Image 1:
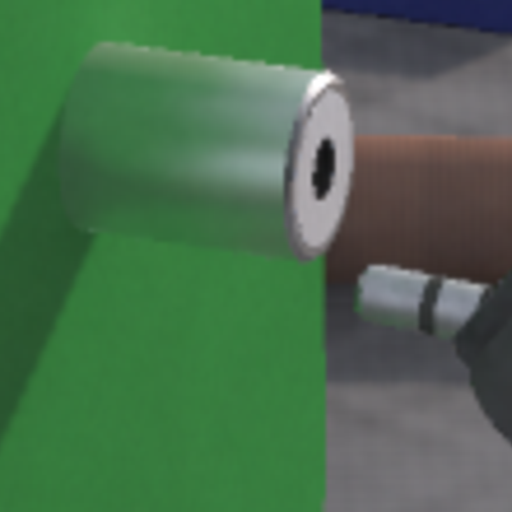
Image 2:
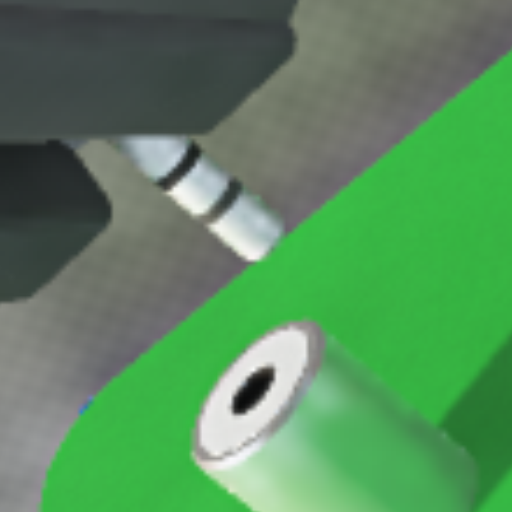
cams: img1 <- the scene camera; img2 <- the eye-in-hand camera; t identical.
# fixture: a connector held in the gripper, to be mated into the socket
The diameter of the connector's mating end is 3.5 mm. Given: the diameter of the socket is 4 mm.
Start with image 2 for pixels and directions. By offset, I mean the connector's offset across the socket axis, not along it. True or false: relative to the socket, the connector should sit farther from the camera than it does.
False

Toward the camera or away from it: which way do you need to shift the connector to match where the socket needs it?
Toward

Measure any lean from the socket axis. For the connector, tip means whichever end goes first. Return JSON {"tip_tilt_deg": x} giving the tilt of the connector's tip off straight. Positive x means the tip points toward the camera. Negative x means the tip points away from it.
{"tip_tilt_deg": 5}

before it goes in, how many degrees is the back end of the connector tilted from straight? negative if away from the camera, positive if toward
-5°

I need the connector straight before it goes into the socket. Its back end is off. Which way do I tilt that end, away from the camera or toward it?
Toward the camera.

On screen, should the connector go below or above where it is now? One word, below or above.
below

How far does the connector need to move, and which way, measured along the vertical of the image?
7.7 mm toward the bottom

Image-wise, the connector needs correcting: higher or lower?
Lower
